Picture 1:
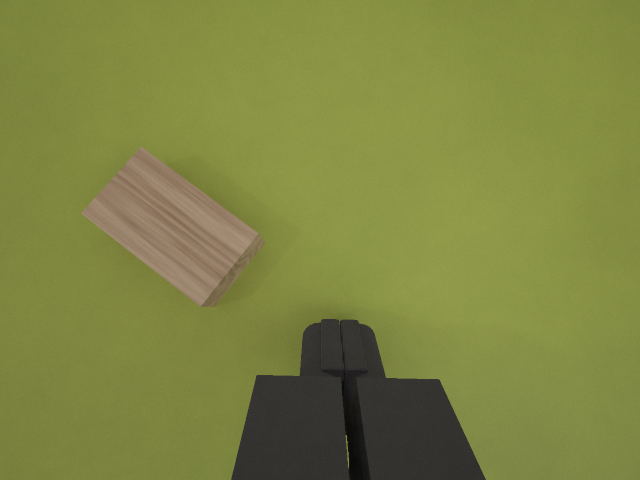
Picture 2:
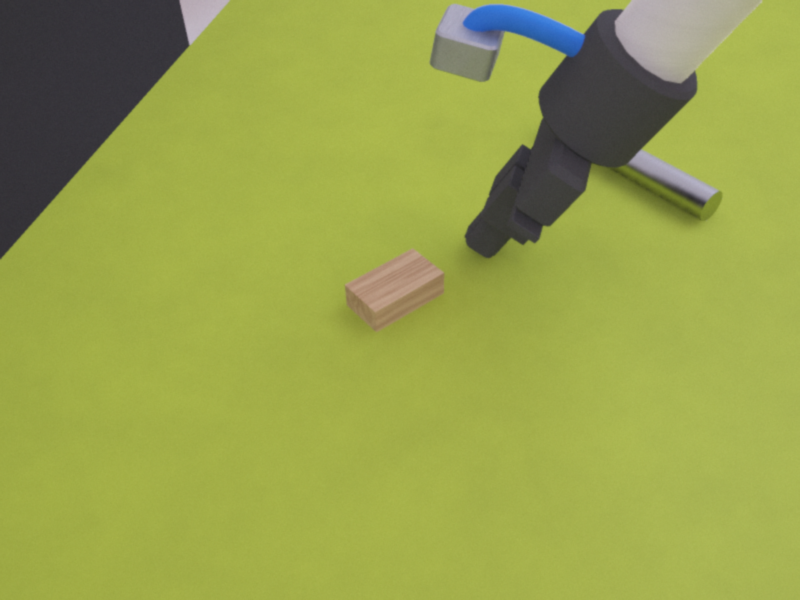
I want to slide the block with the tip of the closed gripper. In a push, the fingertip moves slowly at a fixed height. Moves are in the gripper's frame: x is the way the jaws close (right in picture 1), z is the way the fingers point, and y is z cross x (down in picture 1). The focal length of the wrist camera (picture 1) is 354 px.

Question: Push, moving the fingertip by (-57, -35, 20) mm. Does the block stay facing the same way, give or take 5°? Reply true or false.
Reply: true

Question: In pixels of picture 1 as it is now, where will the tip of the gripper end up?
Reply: (198, 241)

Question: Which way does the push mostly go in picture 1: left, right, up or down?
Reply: left

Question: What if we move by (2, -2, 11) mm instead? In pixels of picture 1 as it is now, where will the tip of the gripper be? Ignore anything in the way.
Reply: (341, 328)

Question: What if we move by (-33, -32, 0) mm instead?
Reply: (248, 270)
